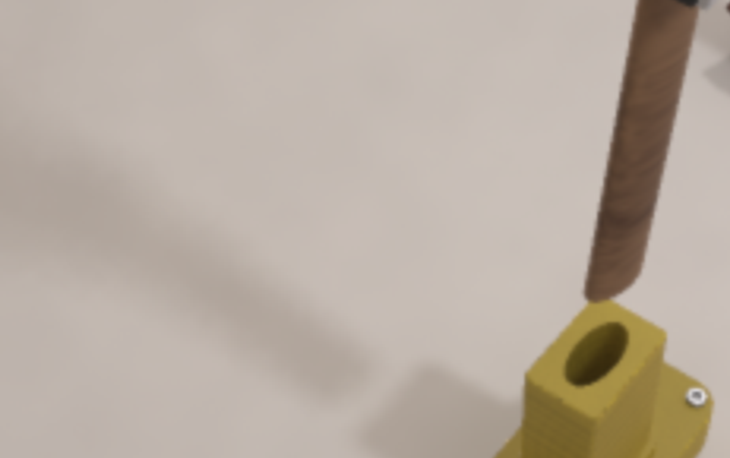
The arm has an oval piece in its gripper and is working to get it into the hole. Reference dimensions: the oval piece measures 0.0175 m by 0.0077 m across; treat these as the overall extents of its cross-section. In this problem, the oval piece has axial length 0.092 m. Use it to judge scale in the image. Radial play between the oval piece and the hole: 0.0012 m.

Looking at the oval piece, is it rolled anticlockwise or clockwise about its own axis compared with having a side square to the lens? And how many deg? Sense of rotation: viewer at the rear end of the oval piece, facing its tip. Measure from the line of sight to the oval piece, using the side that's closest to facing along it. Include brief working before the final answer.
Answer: Across its tip, its midline runs from (601, 274) to (624, 288)
Square to the camera, that would run from (599, 278) to (626, 284)
So it's rolled about 28° clockwise
So: 28° clockwise
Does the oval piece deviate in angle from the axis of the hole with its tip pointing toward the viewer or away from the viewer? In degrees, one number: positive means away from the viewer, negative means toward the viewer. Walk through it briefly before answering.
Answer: If it were straight, the oval piece would be seen about 39° from end-on
It's seen about 46° from end-on
Its rear end leans 46 - 39 = 7° away from the viewer, so its tip points toward the viewer
So: -7
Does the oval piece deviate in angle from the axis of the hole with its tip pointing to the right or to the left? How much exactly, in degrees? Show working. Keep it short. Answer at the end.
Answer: Tip at (612, 281)
50 mm back along its center line: (653, 83)
If it were straight, that would be at (634, 100)
The difference has a component of 16.6 px to the right
At about 5.7 px/mm, that's 16.6 / 5.7 = 2.9 mm
Its rear end leans asin(2.9 / 50) = 3° that way, so its tip points to the left
So: 3° left
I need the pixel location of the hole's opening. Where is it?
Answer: (597, 353)
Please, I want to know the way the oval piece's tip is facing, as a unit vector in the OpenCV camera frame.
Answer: [-0.11, 0.73, 0.67]
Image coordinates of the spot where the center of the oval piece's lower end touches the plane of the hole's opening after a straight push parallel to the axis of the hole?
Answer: (603, 357)
